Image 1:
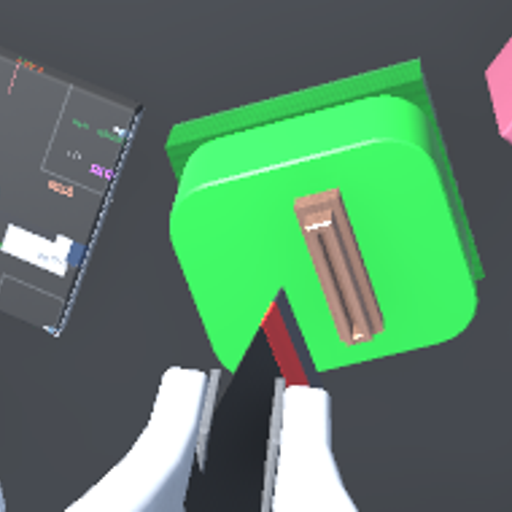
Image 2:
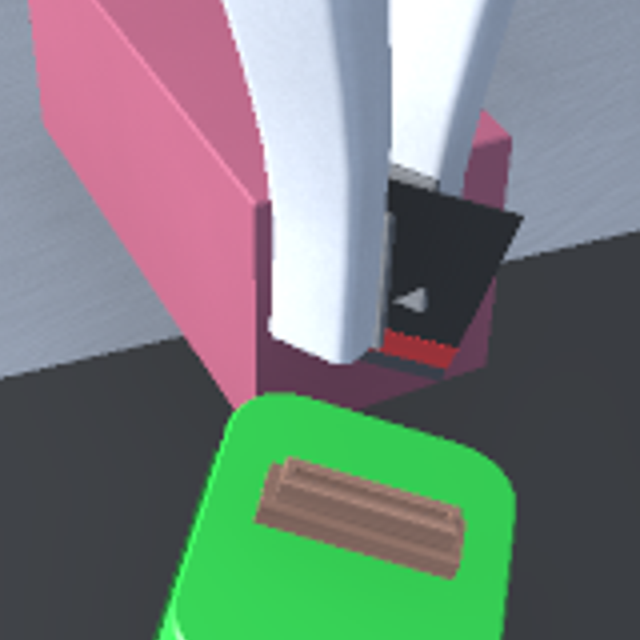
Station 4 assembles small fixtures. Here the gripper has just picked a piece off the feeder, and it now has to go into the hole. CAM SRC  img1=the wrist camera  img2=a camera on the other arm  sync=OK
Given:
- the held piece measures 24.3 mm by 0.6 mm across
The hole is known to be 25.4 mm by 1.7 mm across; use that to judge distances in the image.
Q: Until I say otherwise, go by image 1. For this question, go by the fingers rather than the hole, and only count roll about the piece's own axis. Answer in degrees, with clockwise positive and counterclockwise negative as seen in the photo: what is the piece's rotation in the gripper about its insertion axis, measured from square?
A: -29°
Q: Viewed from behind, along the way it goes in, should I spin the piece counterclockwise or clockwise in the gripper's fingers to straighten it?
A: clockwise
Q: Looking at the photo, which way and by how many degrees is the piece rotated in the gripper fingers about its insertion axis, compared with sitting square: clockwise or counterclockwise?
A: counterclockwise, 29°
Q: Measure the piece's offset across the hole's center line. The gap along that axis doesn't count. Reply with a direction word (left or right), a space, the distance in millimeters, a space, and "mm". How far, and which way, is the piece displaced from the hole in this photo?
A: left 6.1 mm
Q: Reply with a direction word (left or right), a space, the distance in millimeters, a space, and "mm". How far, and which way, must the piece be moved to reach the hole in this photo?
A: right 6.1 mm
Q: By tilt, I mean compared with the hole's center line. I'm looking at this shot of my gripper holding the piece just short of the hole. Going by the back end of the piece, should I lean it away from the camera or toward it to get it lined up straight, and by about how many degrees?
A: Toward the camera, 5°
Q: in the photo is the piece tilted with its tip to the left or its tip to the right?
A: right
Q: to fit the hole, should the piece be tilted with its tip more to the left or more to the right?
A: left
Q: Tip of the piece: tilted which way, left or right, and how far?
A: 17° to the right
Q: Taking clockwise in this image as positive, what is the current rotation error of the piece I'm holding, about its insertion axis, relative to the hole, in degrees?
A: -3°
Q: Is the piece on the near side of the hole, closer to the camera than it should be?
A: Yes
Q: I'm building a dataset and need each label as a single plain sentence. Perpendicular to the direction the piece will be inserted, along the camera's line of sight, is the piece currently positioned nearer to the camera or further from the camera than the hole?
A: It is positioned nearer to the camera.
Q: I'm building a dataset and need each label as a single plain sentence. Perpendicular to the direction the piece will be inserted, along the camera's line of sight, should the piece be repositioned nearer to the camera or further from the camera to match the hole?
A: It should be repositioned further from the camera.
